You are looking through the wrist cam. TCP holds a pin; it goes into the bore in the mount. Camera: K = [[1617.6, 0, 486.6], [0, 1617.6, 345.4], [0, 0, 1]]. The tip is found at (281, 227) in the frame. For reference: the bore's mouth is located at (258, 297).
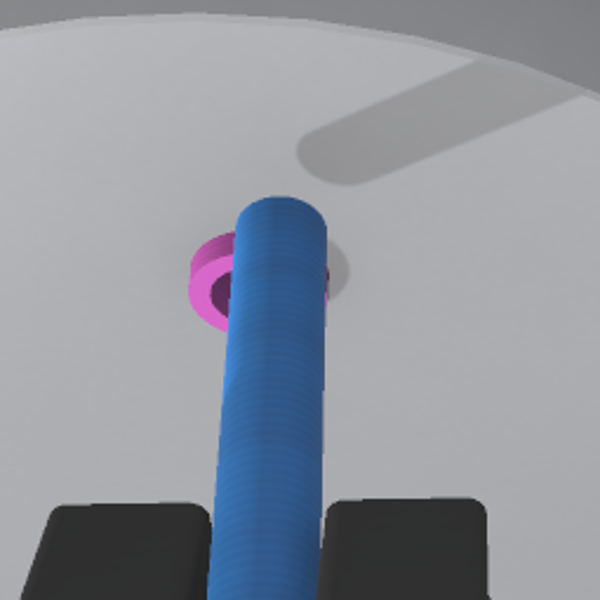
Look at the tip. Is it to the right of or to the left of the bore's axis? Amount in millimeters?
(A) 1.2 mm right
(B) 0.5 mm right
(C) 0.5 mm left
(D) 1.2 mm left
A
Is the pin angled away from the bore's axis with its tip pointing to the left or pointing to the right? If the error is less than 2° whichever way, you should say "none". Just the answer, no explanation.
none
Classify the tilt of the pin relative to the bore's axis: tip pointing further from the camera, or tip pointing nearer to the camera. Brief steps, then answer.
Tip at (281, 227)
20 mm back along its center line: (270, 465)
If it were straight, that would be at (260, 491)
The difference has a component of 24.8 px nearer to the camera
At about 9.36 px/mm, that's 24.8 / 9.36 = 2.6 mm
Its back end leans asin(2.6 / 20) = 7° that way, so its tip points further from the camera
Answer: Further
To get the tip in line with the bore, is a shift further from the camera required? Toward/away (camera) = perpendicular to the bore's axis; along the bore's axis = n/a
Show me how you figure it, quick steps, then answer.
Tip at (281, 227), bore at (258, 297)
Gap along the axis ≈ 2.6 mm
Pushed straight in, it lands at (283, 197)
Its miss has a component of 101.9 px nearer to the camera
Scale that way ≈ 9.41 px/mm
Offset = 101.9 / 9.41 = 10.8 mm
Answer: Yes
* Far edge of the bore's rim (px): (255, 326)
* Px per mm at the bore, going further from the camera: 8.7
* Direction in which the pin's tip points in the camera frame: [-0.06, -0.72, 0.69]
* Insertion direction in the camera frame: [-0.01, -0.80, 0.60]
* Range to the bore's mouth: 11.6 cm
